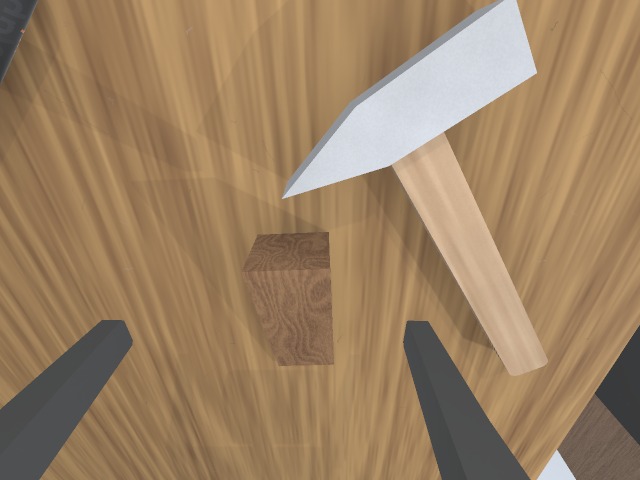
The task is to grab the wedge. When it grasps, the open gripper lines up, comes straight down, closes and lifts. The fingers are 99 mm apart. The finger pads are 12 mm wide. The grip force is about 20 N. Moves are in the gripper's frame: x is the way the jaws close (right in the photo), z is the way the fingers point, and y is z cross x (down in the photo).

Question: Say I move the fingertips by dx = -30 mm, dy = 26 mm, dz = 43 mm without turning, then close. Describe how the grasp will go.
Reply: A finger hits the wedge on the way in.
